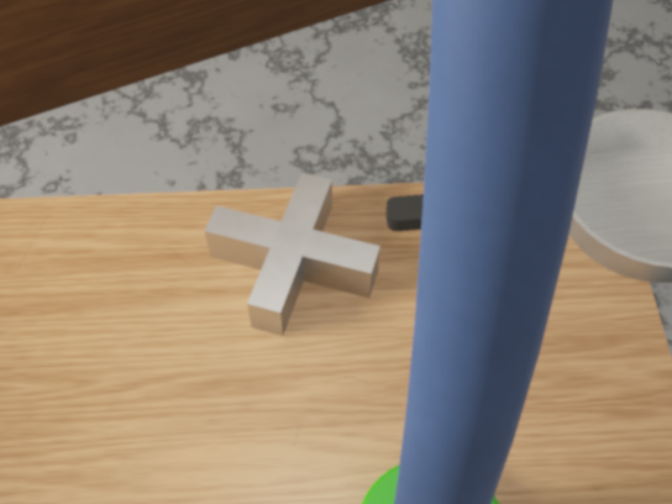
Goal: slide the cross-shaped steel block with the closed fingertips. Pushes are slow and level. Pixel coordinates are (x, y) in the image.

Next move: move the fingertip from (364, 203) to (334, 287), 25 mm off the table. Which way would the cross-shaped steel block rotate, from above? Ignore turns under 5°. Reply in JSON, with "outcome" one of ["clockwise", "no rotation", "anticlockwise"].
{"outcome": "clockwise"}
